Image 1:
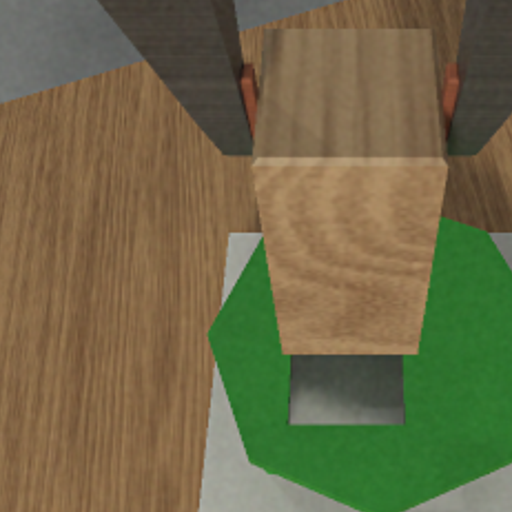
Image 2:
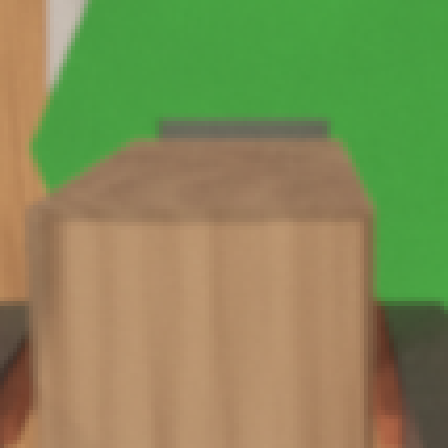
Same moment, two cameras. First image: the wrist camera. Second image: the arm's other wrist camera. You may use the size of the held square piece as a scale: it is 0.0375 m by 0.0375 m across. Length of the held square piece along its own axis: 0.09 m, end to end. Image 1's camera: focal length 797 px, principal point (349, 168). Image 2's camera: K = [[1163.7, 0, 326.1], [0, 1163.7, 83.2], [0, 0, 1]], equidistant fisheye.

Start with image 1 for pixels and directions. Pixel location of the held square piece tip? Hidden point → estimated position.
(349, 296)

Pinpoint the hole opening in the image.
(346, 368)

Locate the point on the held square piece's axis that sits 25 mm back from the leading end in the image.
(349, 253)

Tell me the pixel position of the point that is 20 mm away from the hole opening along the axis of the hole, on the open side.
(346, 343)

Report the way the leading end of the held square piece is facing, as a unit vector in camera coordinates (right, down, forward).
[0.00, 0.60, 0.80]

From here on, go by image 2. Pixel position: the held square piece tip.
(238, 241)

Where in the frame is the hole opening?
(244, 205)

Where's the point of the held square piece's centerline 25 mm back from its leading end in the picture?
(231, 267)

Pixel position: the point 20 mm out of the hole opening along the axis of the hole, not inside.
(240, 216)

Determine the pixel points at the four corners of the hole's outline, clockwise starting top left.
(157, 119), (330, 118), (330, 289), (160, 290)

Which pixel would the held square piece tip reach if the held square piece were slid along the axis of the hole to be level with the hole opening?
(248, 207)

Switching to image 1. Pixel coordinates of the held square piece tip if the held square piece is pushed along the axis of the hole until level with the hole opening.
(349, 369)

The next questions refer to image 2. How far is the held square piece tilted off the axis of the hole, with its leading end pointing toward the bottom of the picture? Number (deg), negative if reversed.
-1

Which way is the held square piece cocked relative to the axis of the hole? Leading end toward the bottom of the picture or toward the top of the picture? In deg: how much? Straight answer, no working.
up, 1°

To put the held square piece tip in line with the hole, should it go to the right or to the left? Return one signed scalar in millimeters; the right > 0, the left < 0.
-1.1

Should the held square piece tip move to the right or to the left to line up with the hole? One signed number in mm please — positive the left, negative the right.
1.1
